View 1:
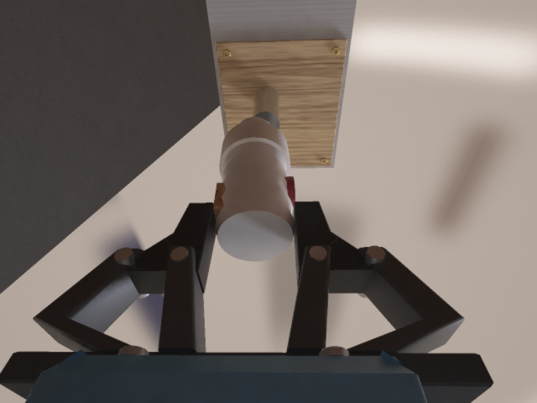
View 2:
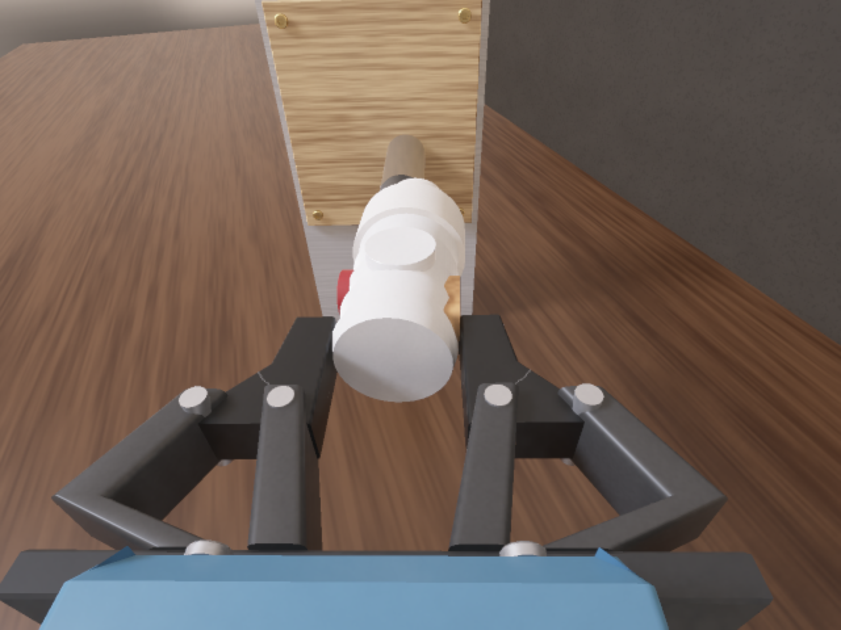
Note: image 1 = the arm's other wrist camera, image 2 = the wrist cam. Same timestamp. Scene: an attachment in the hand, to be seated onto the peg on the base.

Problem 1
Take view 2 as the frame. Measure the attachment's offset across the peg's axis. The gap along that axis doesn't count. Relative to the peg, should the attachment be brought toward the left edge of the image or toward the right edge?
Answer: It should be brought toward the left edge.
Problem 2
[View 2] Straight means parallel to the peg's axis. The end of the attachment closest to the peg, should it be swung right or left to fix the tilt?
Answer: It should be swung left.
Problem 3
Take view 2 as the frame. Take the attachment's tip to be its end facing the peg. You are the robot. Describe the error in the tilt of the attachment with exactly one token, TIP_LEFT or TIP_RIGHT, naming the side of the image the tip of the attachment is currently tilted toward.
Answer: TIP_RIGHT
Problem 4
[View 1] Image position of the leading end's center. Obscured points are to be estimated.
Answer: (254, 134)
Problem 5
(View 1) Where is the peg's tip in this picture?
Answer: (265, 125)
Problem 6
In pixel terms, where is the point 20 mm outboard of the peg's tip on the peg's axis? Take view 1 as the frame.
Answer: (264, 144)
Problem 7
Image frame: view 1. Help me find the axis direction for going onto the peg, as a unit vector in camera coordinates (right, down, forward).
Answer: [0.02, -0.65, 0.76]
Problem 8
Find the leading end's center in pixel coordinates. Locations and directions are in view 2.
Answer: (416, 206)
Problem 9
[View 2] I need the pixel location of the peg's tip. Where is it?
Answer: (401, 195)
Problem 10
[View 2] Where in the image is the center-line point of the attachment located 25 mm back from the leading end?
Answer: (410, 249)
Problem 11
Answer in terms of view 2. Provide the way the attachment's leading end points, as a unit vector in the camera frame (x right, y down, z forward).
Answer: [0.07, -0.64, 0.77]
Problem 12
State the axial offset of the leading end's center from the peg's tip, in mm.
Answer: 9 mm
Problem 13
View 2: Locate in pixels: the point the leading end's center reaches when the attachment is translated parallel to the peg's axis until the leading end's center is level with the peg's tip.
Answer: (417, 193)
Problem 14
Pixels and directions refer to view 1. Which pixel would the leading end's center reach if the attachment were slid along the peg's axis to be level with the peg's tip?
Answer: (255, 126)
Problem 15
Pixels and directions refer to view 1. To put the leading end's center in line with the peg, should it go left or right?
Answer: Right
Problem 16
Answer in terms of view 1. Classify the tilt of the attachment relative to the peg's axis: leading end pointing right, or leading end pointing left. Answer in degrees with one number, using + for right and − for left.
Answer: -3.0
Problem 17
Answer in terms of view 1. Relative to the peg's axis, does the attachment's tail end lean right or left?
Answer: Right
